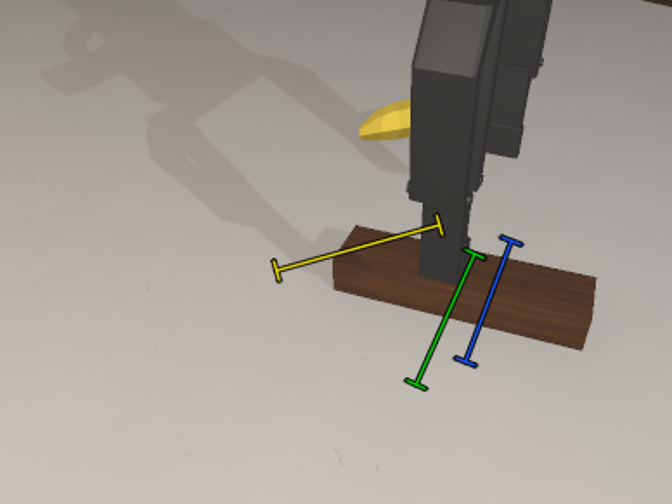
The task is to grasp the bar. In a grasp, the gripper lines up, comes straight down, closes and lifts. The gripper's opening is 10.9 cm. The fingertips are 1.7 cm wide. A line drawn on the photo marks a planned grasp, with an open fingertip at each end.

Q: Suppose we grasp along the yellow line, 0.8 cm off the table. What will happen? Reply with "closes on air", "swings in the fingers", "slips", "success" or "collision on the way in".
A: slips
